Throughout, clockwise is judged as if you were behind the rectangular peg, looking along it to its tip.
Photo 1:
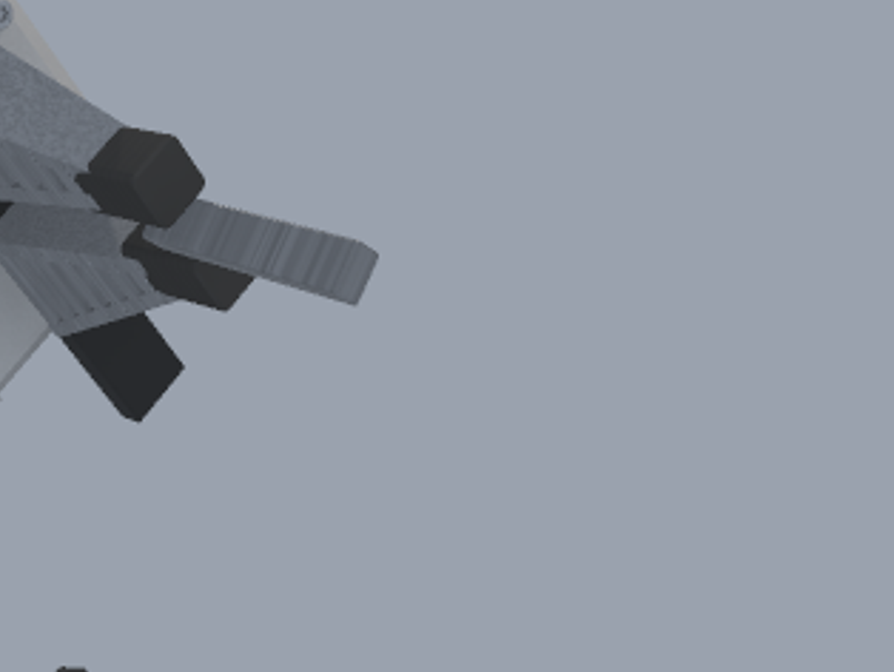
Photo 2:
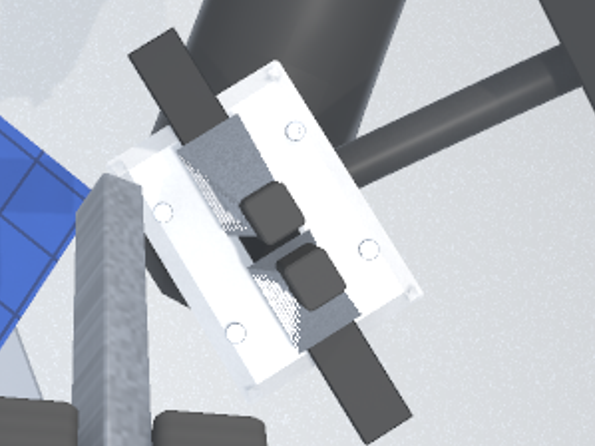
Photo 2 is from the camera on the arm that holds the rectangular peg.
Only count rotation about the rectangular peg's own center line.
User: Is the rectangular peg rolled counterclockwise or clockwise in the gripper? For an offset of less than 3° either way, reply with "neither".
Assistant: Clockwise

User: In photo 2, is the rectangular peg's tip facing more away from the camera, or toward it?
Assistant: Away
